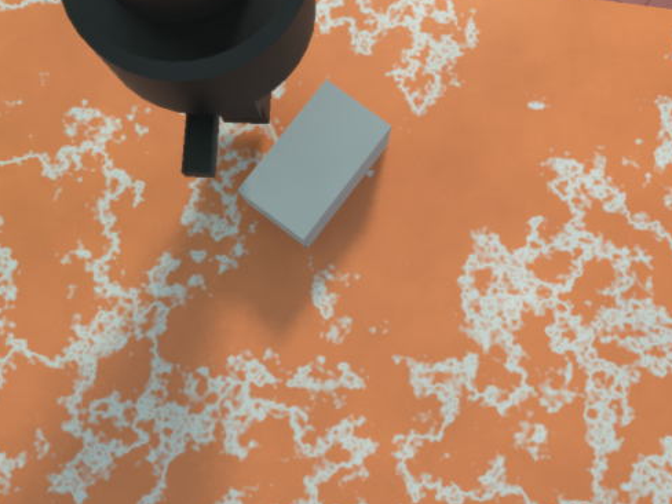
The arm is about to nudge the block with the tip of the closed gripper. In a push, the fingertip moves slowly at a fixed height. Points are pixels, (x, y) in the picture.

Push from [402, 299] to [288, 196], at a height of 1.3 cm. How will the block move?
It slides, and turns clockwise by about 40° (seen from above).
